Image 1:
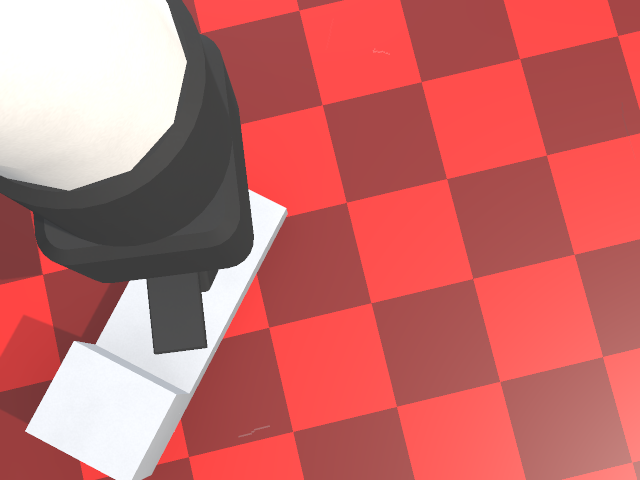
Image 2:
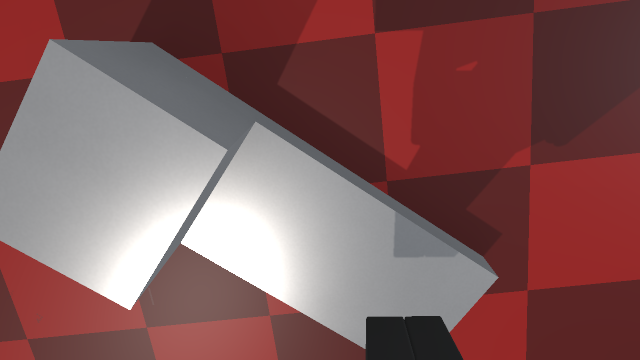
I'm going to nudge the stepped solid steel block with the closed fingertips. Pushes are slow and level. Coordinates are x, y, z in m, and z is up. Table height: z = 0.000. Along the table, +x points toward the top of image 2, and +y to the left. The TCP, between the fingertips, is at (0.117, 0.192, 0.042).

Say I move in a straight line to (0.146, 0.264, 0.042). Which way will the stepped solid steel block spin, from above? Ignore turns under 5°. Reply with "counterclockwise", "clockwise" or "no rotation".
clockwise
